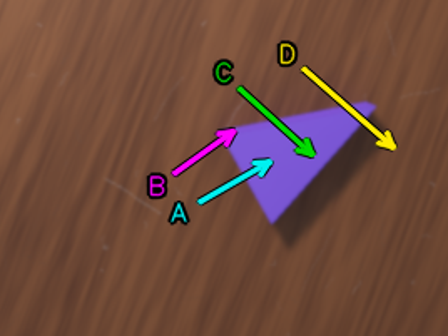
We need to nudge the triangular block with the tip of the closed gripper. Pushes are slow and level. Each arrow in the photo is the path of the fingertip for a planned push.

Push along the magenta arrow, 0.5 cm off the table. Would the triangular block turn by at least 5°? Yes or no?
Yes
